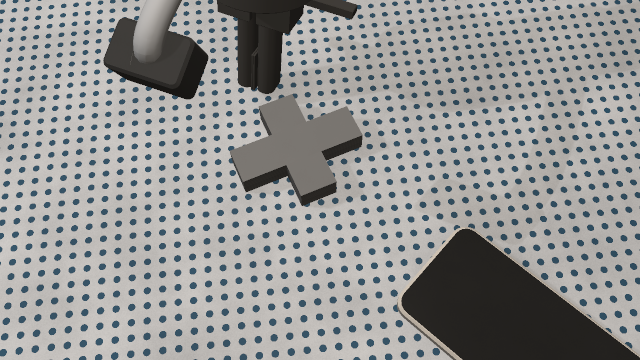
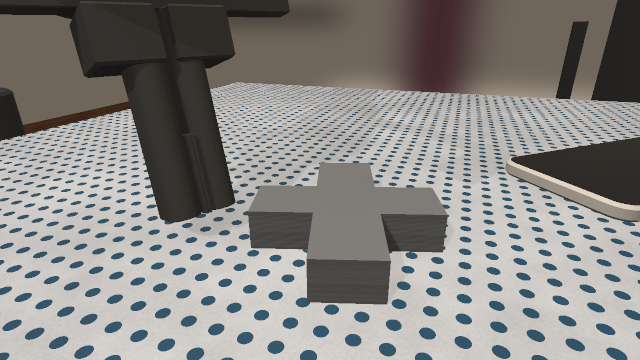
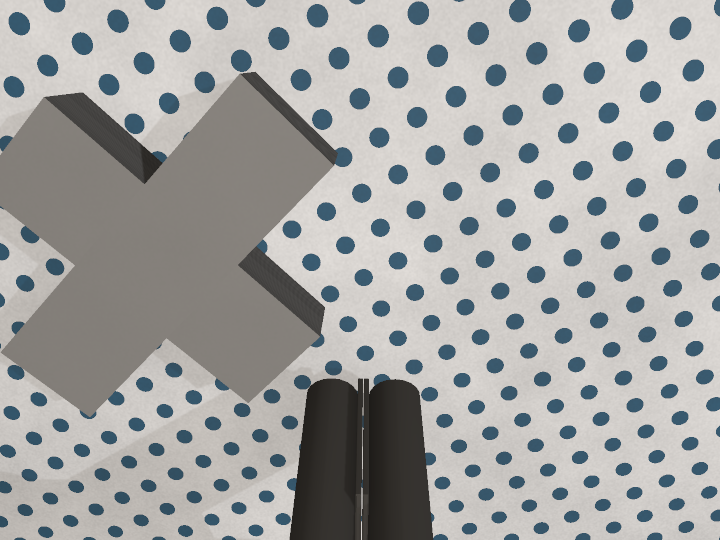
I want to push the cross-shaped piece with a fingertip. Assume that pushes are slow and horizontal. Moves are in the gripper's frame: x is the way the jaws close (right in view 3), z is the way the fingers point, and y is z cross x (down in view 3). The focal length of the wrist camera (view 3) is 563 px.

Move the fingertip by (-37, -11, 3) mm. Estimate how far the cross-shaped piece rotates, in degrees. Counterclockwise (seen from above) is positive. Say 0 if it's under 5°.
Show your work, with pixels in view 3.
The push goes from (363, 407) to (212, 366).
In view 3, it goes mostly left.
The center of mass is at (168, 253). Projected to the push's height, it's at (163, 258).
The push's line passes below the center of mass.
Pushing left, below the center of mass, turns it clockwise.
Answer: -24

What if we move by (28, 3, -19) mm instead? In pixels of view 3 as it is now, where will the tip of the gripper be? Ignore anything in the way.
(487, 483)

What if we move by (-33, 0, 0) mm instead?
(231, 405)
